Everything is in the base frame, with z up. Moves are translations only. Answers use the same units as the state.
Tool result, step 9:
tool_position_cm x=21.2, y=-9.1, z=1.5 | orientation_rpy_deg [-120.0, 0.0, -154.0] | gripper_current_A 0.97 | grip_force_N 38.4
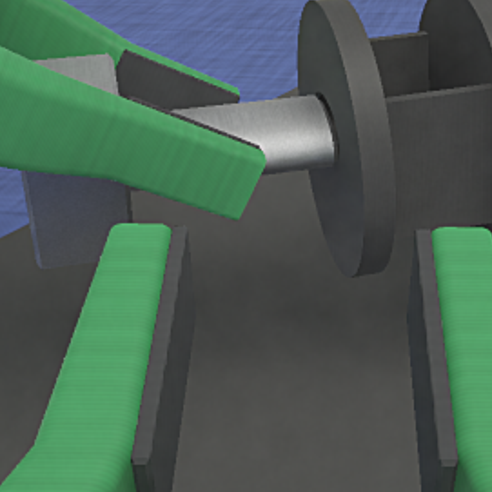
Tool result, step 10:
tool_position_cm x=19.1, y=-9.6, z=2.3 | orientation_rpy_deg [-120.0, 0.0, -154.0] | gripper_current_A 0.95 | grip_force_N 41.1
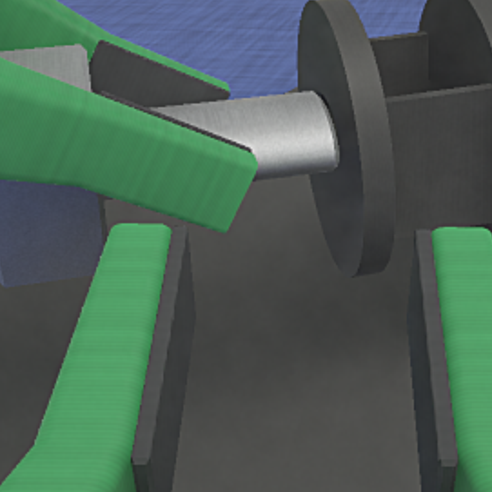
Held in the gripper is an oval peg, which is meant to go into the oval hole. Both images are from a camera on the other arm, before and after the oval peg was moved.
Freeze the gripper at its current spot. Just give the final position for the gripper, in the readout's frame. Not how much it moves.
x=19.1, y=-9.6, z=2.3
